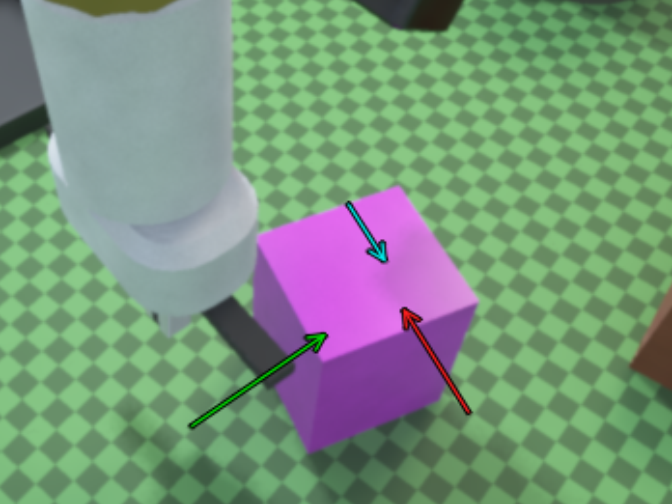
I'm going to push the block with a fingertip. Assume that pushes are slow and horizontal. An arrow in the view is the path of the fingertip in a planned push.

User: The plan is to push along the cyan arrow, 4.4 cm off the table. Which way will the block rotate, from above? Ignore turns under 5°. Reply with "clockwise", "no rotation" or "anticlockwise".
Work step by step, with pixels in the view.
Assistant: The push goes from [348, 204] to [384, 259].
In the view, it goes mostly down.
The center of mass is at [352, 323]. Projected to the push's height, it's at [354, 315].
The push's line passes right of the center of mass.
Pushing down, right of the center of mass, turns it clockwise.
Answer: clockwise
